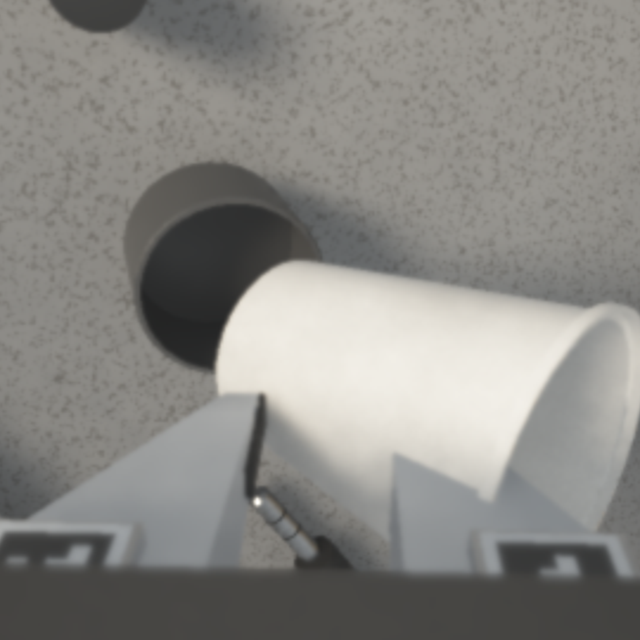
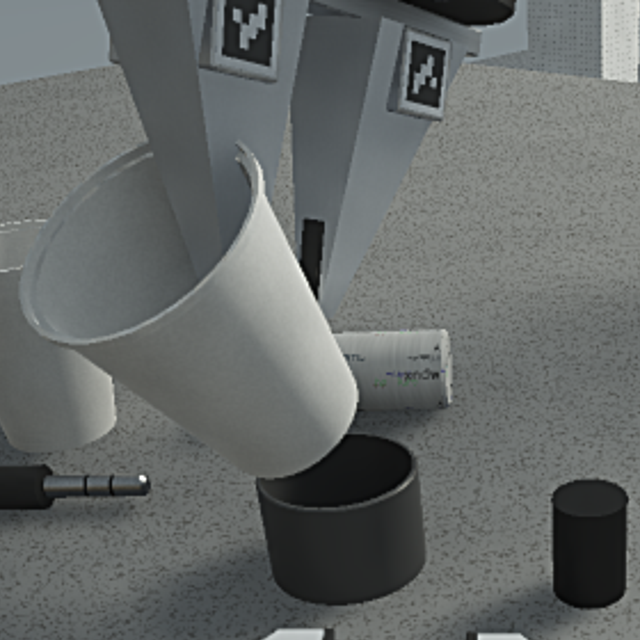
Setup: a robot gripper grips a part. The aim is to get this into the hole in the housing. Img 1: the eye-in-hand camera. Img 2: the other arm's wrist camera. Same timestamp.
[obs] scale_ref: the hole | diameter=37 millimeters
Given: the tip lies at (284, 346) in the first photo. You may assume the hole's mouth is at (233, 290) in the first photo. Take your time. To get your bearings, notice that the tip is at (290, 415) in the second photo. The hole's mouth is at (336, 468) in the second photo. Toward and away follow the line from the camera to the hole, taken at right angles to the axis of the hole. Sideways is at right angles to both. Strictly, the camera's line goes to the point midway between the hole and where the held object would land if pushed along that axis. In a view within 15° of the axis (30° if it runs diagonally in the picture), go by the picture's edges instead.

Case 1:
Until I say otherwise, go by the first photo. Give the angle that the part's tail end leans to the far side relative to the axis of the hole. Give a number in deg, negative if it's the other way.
+13
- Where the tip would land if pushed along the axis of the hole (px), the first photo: (266, 312)
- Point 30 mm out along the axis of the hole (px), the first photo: (265, 359)
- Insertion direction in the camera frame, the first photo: [-0.32, -0.44, 0.84]
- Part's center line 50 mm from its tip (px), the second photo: (167, 269)
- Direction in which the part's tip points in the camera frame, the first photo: [-0.76, -0.30, 0.57]
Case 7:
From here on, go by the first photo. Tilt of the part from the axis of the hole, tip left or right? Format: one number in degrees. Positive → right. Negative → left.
-29
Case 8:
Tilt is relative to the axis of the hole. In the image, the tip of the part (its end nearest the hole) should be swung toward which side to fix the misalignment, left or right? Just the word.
right
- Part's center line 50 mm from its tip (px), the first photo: (510, 445)
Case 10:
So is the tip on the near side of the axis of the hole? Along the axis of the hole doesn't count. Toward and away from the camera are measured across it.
No
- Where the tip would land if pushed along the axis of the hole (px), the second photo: (300, 475)
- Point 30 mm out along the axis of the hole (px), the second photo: (320, 352)
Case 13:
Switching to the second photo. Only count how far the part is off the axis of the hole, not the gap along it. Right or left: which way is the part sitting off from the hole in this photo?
left
